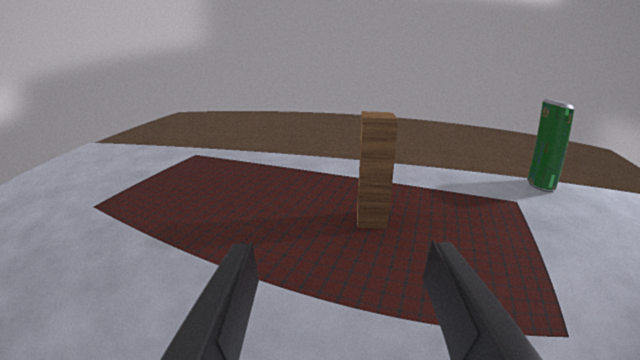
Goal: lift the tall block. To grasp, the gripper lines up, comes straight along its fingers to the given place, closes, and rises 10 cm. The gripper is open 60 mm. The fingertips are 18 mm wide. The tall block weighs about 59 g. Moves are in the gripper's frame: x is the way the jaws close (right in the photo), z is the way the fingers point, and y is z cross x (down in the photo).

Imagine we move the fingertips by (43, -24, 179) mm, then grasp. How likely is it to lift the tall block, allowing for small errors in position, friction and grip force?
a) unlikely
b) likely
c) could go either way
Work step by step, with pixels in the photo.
Open fingertips: (345, 105) and (411, 107)
Their height above the table: 115 mm
Way in: clear.
The fingers overlap it by 21 mm from their tips.
Width at the pads: 30 mm
Once gripped, the pads press on it head-on.
Weight: about 59 g
Center of mass: (375, 171)
The pads can hold that.
Answer: b

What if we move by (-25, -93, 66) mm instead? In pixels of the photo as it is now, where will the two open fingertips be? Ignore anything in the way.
(225, 9) and (348, 3)

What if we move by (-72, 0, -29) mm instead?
(61, 289) and (196, 323)

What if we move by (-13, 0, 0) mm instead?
(220, 259) and (391, 262)

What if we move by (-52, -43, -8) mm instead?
(87, 155) and (259, 148)
